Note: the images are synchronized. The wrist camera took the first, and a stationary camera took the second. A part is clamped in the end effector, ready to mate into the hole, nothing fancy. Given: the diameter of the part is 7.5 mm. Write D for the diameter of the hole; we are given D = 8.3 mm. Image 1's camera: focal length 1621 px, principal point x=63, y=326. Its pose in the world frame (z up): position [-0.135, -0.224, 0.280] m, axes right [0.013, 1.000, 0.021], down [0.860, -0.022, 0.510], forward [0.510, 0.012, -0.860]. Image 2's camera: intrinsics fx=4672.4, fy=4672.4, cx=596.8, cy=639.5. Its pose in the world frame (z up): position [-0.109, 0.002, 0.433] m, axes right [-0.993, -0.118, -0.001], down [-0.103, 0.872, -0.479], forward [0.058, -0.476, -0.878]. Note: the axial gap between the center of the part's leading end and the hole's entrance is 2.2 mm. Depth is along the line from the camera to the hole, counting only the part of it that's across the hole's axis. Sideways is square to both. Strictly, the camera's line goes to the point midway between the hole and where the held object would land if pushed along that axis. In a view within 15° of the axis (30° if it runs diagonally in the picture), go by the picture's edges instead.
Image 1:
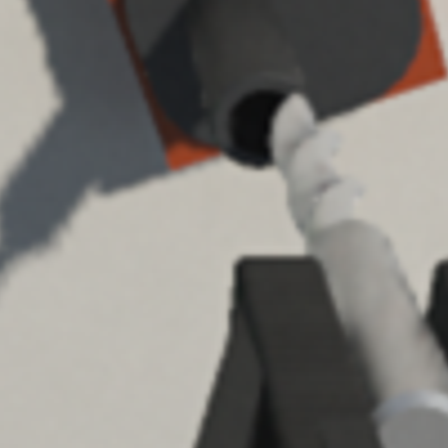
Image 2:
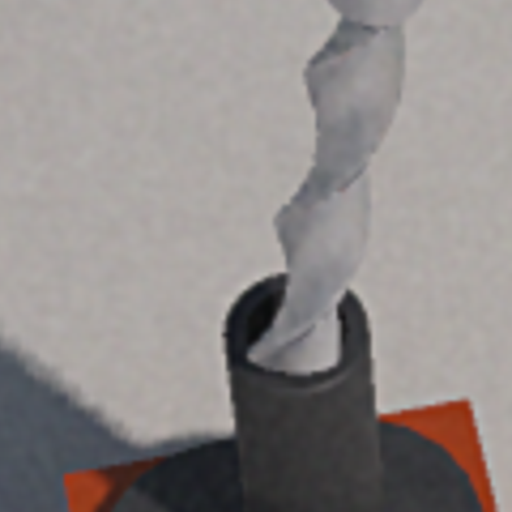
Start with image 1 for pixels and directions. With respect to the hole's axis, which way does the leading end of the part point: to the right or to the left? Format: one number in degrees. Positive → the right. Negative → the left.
0
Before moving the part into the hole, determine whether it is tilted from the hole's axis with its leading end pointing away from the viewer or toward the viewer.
away
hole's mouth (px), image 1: x=263, y=123
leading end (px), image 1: x=299, y=126
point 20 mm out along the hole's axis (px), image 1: x=287, y=200
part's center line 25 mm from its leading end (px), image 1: x=322, y=187
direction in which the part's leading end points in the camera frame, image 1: [0.05, -0.36, 0.93]
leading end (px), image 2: x=293, y=355
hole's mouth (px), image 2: x=296, y=330
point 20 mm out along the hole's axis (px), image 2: x=281, y=192
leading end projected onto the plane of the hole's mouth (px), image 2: x=295, y=370
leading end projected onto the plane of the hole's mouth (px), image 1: x=296, y=118
